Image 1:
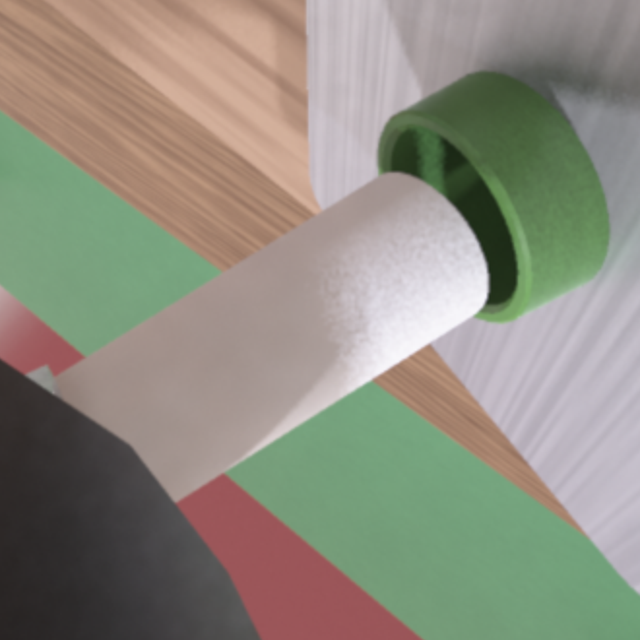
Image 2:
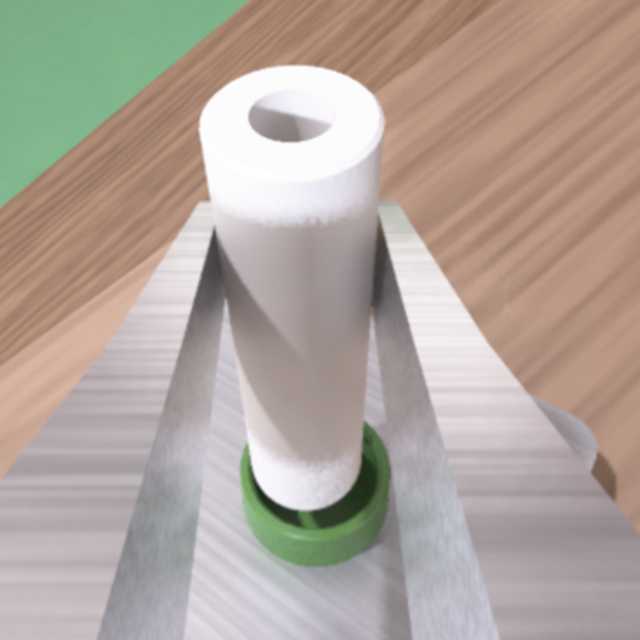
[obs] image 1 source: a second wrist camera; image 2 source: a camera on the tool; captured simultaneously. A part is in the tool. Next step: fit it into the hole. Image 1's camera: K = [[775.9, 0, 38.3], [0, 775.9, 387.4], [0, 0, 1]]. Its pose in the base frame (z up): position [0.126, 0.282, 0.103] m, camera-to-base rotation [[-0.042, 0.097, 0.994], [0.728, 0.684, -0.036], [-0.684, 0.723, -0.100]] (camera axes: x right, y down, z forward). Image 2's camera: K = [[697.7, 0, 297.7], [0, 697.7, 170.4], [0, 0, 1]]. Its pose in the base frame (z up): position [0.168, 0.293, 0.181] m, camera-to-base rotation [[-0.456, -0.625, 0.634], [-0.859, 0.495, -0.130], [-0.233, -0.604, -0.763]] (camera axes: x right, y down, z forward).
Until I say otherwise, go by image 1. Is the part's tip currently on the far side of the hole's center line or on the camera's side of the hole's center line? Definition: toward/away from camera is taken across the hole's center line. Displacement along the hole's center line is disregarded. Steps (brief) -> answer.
Image 1: tip at (421, 247), hole at (444, 221)
Image 2: tip at (306, 453), hole at (314, 464)
Let g be the gap along the axis, d the offset away from image 1's camera, and s the offset downward in image 1
s ≈ 1.5 mm
In image 1 it looks 3.5 mm out along the axis: 0.91 g + 0.41 d = 3.5
In image 2 it looks 1.8 mm out along the axis: 0.55 g + 0.74 d - 0.39 s = 1.8
Solving: g = 3.6 mm, d = 0.5 mm
So: Far side
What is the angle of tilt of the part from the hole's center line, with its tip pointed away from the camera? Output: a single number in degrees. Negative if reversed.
7
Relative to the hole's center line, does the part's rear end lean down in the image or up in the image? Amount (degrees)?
4° down
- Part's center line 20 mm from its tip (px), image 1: (285, 332)
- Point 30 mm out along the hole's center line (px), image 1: (222, 338)
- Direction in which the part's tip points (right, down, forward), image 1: [0.85, -0.53, 0.04]
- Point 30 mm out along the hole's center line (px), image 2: (314, 356)
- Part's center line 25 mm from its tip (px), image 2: (303, 381)
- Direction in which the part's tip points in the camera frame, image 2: [0.03, 0.74, 0.67]
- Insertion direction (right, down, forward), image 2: [0.02, 0.83, 0.56]
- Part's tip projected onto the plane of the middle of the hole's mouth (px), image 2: (306, 465)
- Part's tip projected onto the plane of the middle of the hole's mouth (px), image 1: (447, 233)
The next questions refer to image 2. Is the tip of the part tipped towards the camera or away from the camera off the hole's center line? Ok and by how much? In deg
8° away
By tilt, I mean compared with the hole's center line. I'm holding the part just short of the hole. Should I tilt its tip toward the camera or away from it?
Toward the camera.
